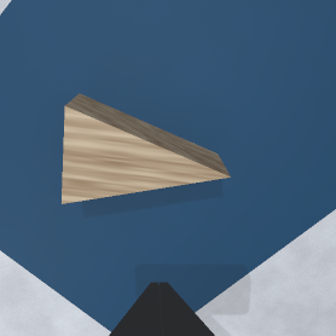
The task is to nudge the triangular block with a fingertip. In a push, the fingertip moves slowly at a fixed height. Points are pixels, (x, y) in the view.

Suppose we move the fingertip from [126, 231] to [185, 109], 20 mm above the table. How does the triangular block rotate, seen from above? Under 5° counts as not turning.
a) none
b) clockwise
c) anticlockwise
c
